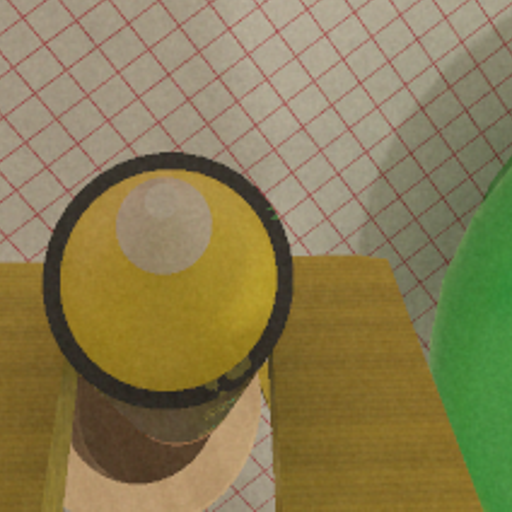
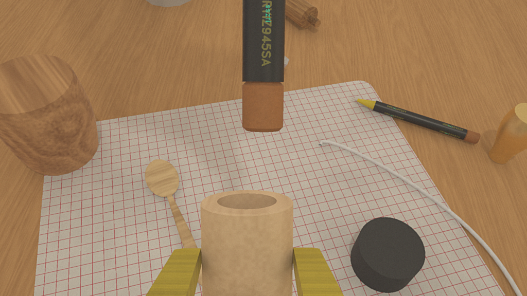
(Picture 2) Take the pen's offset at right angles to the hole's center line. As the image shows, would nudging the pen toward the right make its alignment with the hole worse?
Yes
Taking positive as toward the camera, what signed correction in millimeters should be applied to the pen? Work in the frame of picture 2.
-1 mm
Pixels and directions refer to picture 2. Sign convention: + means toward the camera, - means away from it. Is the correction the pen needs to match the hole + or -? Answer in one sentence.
The correction is -.
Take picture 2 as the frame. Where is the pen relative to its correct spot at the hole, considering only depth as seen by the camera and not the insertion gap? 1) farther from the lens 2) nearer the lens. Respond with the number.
2
